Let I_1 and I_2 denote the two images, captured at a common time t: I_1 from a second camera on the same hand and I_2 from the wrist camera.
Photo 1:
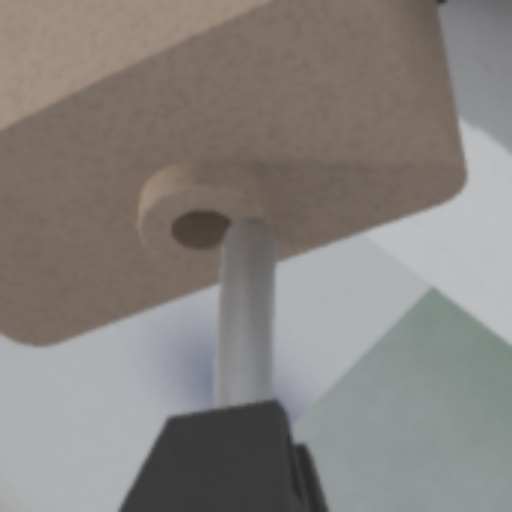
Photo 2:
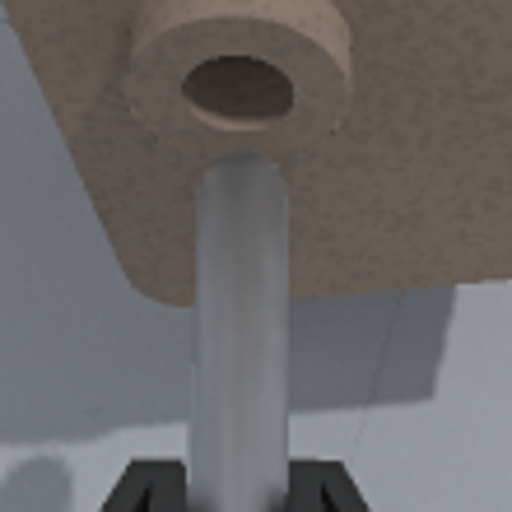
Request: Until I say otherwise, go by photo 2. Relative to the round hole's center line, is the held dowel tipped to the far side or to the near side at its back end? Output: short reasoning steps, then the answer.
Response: Leading end at [243, 163]
30 mm back along its center line: [238, 451]
If it were straight, that would be at [232, 459]
The difference has a component of 8.1 px to the near side
At about 6.47 px/mm, that's 8.1 / 6.47 = 1.3 mm
Its back end leans asin(1.3 / 30) = 2° that way, so its leading end points to the far side
=> Near side
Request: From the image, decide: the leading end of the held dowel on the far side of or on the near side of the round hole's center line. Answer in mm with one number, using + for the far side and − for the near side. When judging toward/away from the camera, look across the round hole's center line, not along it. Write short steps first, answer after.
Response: Photo 2: leading end at [243, 163], round hole at [238, 94]
Photo 1: leading end at [250, 224], round hole at [203, 230]
Let g be the gap along the axis, d the offset away from photo 2's camera, and s the offset to the right in photo 2
s ≈ 0.7 mm
In photo 2 it looks 6.0 mm out along the axis: 0.74 g + 0.67 d = 6.0
In photo 1 it looks 6.9 mm across the axis (right is positive): 0.94 d - 0.34 s = 6.9
Solving: g = 1.2 mm, d = 7.6 mm
=> +7.6
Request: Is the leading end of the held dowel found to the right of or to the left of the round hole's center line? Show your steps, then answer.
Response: Leading end at [243, 163], round hole at [238, 94]
Gap along the axis ≈ 1.2 mm
Pushed straight in, it lands at [244, 152]
Its miss has a component of 7.9 px right
Scale that way ≈ 11.7 px/mm
Offset = 7.9 / 11.7 = 0.7 mm
=> Right
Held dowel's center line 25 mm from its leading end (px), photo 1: [243, 370]
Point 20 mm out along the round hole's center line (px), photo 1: [200, 343]
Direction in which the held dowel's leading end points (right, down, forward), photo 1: [-0.03, -0.84, 0.54]
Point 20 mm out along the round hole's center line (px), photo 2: [230, 286]
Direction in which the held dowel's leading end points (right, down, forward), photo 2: [-0.06, -0.82, 0.58]
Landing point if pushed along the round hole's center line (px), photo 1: [250, 217]
